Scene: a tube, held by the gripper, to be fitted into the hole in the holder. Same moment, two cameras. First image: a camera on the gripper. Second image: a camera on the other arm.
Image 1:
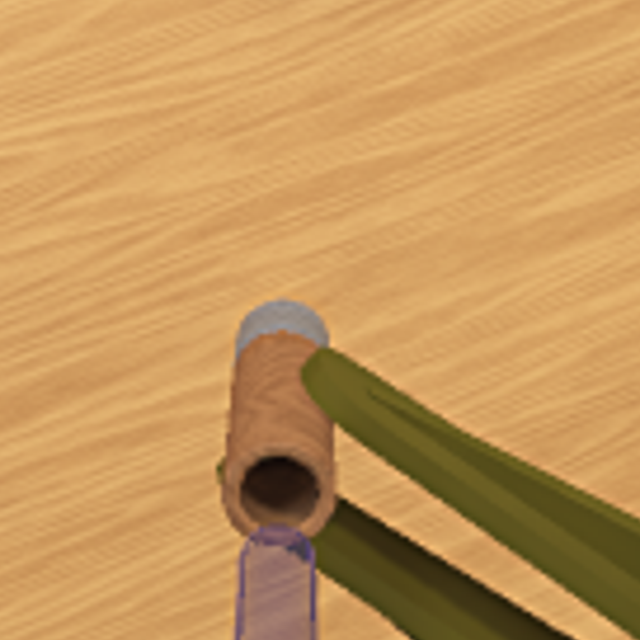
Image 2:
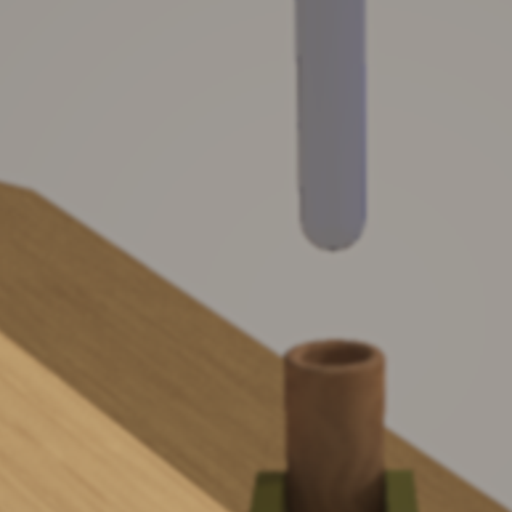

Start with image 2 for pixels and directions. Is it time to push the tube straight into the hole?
Yes. It's lined up and straight, so guide it straight in.
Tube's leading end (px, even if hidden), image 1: (277, 546)
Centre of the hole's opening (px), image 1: (279, 496)
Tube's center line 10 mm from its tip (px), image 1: (276, 586)
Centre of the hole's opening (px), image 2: (334, 353)
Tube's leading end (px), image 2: (333, 249)
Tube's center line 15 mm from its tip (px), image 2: (331, 131)
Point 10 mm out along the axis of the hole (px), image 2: (333, 279)
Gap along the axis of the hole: 14.0 mm
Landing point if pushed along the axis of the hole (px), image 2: (334, 353)
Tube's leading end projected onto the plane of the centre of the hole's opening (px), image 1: (279, 496)
